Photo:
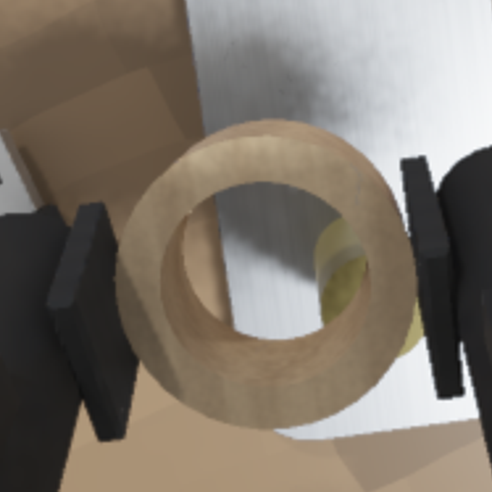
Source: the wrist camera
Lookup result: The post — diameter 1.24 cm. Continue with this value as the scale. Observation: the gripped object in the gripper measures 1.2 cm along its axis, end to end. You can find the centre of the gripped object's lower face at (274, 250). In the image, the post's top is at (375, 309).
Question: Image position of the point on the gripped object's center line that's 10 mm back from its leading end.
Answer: (266, 279)
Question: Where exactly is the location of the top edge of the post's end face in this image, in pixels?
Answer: (376, 254)
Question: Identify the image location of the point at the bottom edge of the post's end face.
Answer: (375, 363)
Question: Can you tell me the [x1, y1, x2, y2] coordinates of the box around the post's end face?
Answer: [320, 254, 431, 363]
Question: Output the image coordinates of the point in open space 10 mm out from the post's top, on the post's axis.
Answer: (385, 337)
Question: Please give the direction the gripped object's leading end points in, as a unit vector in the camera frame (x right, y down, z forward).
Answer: [0.06, -0.12, 0.99]
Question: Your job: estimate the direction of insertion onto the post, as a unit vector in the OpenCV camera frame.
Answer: [0.00, -0.08, 1.00]
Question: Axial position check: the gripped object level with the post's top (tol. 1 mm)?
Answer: No
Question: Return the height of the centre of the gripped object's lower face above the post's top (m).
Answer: 0.008
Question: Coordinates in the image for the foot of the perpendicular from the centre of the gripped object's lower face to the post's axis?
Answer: (383, 331)
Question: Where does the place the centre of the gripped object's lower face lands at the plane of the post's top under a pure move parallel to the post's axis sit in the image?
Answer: (275, 234)
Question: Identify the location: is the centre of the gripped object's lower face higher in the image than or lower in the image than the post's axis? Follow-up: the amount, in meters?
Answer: 0.008 m higher
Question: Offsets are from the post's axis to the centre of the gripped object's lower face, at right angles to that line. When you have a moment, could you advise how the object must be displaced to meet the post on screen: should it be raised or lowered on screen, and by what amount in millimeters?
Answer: Lowered, 8 mm
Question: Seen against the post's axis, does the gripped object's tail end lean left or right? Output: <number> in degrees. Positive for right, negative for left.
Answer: -3
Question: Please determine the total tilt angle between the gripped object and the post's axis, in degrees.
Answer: 4
